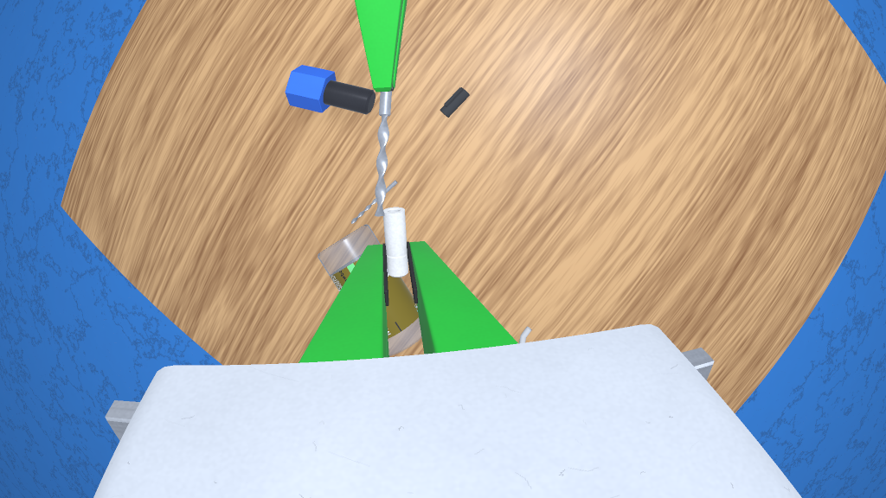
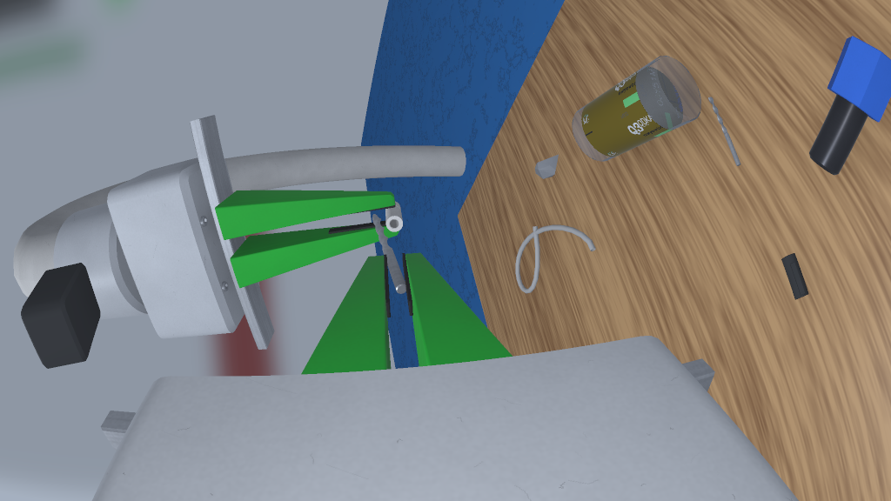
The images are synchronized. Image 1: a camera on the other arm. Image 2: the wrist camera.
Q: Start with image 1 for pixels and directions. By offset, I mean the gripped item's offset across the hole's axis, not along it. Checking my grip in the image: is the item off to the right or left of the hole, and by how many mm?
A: Left, 4.8 mm
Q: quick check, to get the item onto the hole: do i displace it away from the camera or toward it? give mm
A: away from the camera, 7.6 mm
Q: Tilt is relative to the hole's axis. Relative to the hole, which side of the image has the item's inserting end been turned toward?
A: Left
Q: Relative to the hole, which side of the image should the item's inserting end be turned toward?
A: Right
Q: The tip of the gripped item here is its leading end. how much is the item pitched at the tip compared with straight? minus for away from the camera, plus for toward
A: +7°
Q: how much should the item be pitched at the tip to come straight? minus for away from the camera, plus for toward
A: -7°
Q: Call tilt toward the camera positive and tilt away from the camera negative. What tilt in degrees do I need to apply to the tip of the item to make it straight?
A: -7°
